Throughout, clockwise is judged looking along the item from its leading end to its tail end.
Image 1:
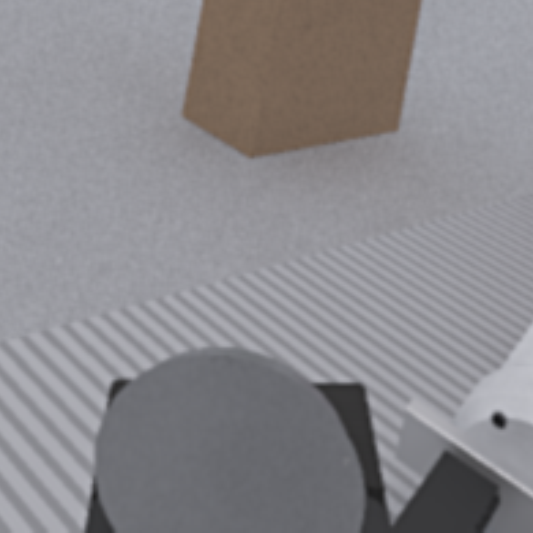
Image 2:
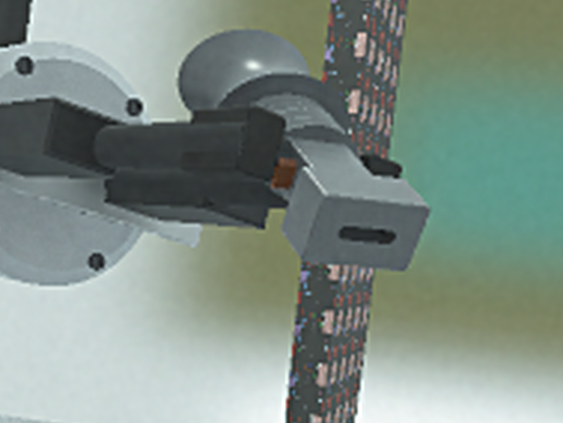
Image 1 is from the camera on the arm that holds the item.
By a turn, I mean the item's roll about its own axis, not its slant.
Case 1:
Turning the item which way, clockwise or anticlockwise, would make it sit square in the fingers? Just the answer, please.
Clockwise
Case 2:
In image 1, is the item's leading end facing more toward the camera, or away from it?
Away
